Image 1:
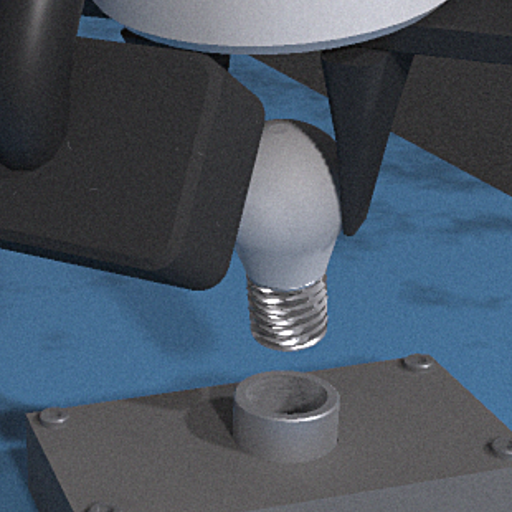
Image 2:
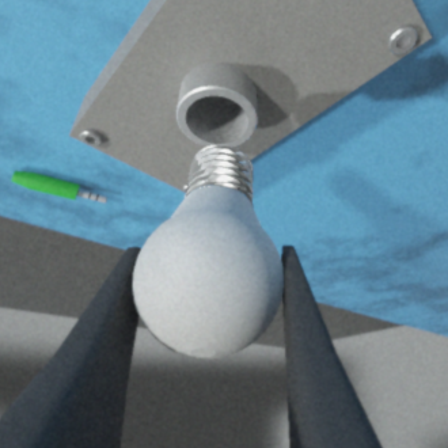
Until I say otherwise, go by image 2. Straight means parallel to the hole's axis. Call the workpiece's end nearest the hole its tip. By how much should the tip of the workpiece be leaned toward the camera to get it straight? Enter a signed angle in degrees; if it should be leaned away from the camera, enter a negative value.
12°
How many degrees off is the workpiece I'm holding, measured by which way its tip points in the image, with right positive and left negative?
2°
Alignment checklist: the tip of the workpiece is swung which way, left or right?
right
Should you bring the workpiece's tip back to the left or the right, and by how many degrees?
The left, 2°
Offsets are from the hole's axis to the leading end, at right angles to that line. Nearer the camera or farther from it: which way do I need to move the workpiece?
Nearer the camera.
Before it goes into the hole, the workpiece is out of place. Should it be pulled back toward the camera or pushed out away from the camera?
Pulled back
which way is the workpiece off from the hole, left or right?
right
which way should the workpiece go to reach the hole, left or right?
left
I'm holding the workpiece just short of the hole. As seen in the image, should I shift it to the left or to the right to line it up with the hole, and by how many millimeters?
To the left, 2 mm
